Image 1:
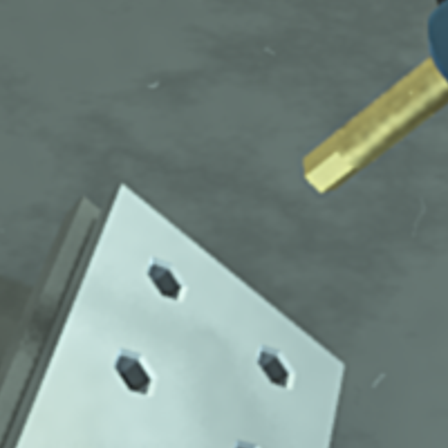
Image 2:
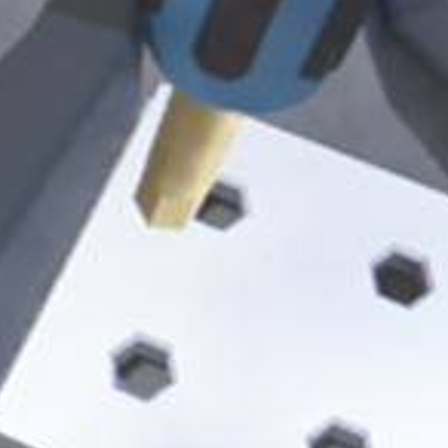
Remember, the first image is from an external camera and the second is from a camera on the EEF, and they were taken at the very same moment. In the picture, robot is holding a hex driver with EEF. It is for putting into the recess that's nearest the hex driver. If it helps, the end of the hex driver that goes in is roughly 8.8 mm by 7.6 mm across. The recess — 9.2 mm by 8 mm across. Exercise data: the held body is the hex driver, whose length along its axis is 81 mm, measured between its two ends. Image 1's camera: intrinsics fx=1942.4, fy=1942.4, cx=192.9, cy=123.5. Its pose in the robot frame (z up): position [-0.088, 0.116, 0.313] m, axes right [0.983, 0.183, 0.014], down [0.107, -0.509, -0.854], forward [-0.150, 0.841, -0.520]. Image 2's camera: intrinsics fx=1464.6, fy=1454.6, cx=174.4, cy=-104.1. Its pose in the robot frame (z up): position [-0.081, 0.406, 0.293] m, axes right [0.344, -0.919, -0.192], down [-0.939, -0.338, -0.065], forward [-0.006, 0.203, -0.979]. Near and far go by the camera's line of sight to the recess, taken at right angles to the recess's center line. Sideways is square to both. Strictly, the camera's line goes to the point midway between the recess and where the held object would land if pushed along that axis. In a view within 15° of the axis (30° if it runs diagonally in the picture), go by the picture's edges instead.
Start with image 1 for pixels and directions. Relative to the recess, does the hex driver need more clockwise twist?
Yes.
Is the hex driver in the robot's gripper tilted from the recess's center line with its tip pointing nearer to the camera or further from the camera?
further
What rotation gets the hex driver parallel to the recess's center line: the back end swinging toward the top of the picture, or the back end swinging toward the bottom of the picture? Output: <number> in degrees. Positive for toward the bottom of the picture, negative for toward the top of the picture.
-2
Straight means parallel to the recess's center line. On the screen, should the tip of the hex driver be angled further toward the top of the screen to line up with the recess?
No
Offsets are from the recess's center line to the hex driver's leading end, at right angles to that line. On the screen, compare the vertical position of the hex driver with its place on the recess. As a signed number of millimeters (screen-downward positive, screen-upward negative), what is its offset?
+4 mm
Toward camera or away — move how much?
3 mm toward the camera.
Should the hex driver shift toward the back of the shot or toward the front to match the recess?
Toward the front
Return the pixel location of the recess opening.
(167, 279)
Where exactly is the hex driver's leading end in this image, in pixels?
(317, 175)
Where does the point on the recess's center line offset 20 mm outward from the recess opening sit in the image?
(230, 223)
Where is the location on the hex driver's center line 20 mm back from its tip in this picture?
(386, 121)
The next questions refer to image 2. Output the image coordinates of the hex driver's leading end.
(165, 203)
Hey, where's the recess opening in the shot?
(142, 366)
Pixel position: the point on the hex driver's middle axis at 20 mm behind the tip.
(196, 129)
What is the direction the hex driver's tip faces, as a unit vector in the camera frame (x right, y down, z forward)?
[-0.19, 0.60, 0.78]
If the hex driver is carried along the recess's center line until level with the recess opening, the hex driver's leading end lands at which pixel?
(147, 334)
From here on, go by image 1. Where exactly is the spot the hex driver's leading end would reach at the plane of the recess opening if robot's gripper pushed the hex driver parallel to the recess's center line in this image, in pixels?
(186, 289)
